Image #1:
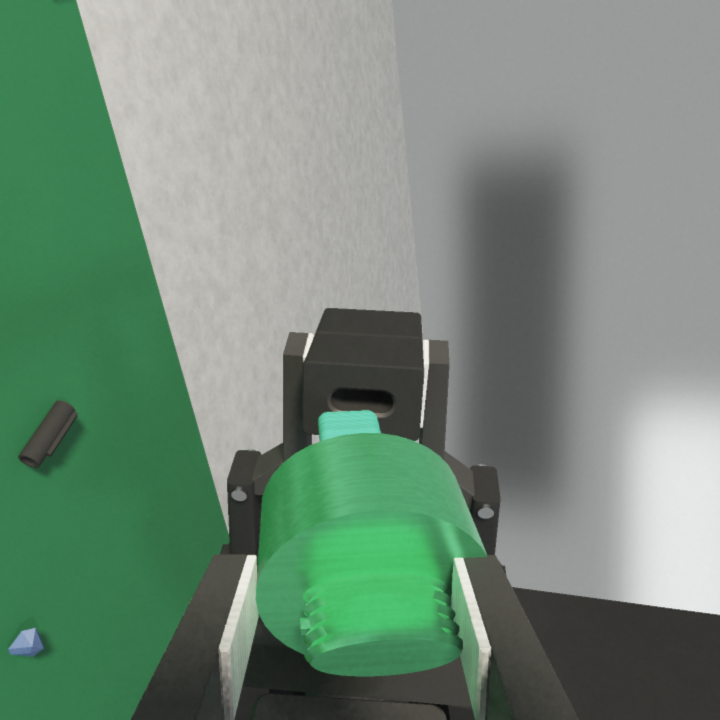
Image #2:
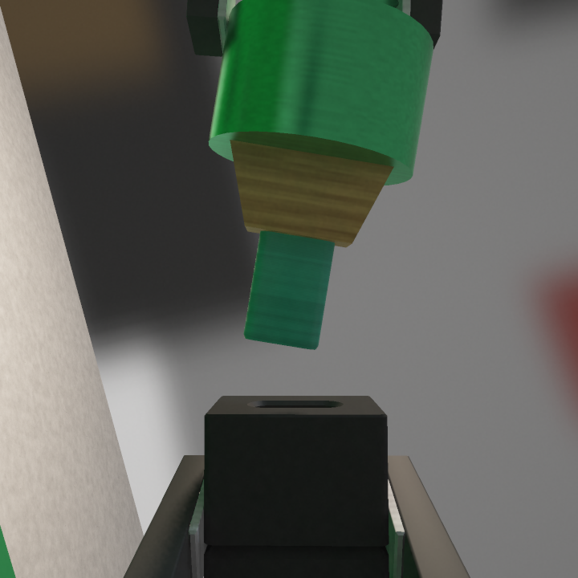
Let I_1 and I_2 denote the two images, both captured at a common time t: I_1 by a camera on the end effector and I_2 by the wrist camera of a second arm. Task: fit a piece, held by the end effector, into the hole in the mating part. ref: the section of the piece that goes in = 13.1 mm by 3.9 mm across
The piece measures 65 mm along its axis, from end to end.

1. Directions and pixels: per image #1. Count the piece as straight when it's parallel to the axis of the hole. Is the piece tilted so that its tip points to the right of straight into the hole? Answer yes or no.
no

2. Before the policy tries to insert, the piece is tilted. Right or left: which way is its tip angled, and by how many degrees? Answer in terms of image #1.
Left, 10 degrees

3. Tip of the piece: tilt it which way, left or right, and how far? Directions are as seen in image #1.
10° to the right

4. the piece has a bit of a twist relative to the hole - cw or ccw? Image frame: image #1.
ccw

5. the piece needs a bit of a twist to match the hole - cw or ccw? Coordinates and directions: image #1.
cw

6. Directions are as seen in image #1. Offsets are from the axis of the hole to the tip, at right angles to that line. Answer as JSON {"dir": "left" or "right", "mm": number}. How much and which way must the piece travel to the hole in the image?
{"dir": "right", "mm": 2.6}

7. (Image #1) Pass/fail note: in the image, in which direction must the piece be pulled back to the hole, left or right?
Right

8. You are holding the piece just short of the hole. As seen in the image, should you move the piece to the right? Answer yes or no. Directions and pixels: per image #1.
Yes
